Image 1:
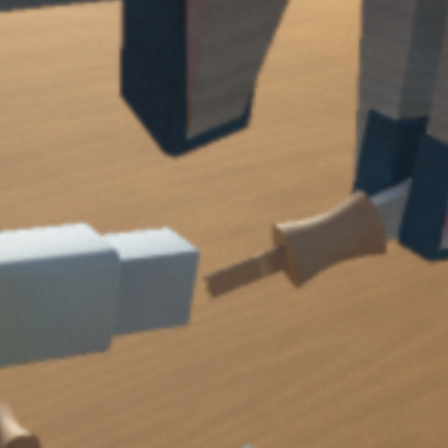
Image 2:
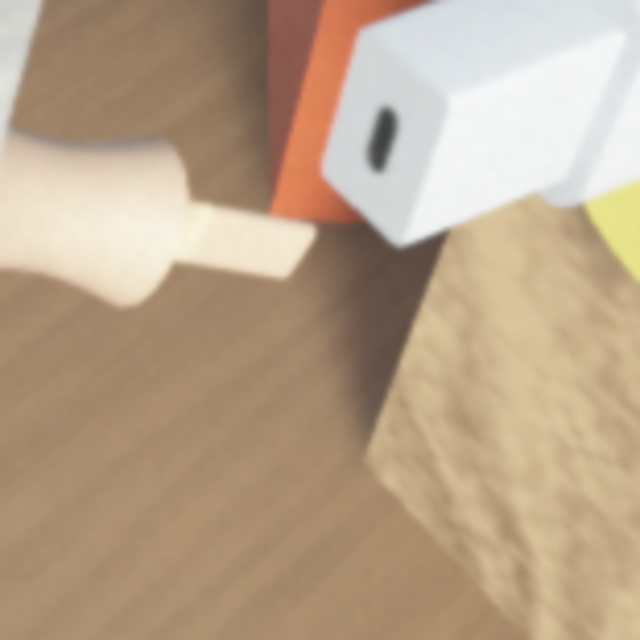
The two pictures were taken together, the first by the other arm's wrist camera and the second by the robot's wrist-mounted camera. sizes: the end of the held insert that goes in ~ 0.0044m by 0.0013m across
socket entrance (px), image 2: (381, 139)
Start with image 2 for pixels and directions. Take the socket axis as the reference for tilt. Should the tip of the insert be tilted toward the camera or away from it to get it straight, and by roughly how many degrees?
Toward the camera, 10°
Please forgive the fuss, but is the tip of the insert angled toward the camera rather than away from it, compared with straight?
No
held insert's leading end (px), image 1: (207, 287)
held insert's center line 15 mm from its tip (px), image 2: (115, 218)
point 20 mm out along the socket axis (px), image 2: (136, 236)
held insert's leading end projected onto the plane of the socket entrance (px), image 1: (163, 293)
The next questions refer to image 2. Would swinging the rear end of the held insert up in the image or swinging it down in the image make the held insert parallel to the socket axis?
down
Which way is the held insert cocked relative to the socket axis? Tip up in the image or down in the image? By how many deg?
25° down
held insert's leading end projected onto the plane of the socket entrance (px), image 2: (392, 211)
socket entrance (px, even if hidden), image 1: (177, 276)
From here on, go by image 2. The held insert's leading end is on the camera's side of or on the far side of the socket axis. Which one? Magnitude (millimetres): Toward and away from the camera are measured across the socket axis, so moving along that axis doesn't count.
1.4 mm to the far side
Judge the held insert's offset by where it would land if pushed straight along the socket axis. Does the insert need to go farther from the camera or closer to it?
Closer to the camera, by 1.4 mm.
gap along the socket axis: 8.1 mm
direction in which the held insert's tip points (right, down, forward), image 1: [-0.93, 0.36, -0.07]
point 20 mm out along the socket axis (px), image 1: (283, 262)
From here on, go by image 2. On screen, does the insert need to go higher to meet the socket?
Yes
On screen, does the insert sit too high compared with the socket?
No
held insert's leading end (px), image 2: (296, 250)
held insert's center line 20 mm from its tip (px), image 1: (323, 241)
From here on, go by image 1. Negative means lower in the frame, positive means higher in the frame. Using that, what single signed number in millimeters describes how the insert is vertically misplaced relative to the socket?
-2.3 mm
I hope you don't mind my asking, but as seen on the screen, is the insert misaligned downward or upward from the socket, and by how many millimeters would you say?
Downward, 2.3 mm
